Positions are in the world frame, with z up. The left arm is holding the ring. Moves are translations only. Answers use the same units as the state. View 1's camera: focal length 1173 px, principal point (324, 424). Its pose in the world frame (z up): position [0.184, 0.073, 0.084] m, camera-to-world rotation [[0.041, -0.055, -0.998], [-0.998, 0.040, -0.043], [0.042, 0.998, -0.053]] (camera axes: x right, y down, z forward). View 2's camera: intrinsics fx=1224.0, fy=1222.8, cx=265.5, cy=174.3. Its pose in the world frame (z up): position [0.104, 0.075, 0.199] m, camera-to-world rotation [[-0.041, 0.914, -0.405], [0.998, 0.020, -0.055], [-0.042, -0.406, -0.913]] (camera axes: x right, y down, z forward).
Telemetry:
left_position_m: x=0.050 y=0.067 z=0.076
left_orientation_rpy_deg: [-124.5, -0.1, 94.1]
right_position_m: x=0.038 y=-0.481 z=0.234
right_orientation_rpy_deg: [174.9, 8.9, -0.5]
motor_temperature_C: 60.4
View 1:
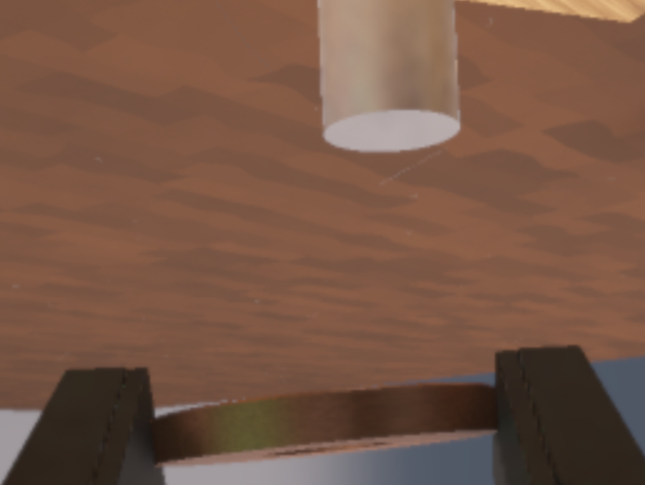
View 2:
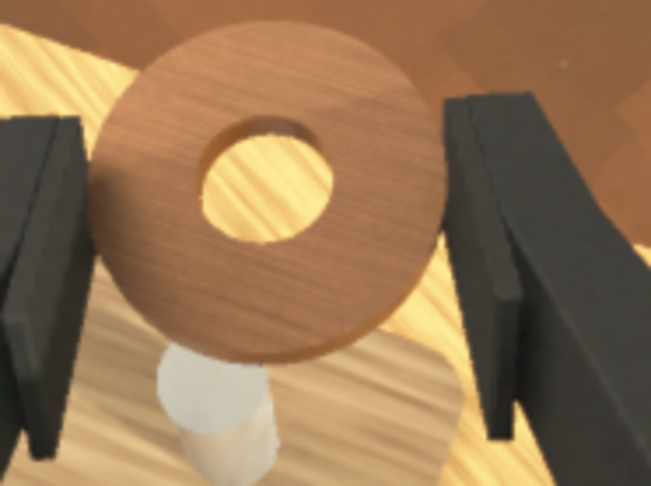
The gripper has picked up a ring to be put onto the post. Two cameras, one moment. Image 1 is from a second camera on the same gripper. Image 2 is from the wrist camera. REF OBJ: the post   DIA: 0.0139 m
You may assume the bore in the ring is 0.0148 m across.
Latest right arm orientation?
[174.9, 8.9, -0.5]
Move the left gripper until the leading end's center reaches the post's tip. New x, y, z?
x=0.064 y=0.059 z=0.049
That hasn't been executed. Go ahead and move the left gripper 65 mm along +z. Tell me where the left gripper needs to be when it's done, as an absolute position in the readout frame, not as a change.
x=0.050 y=0.067 z=0.141
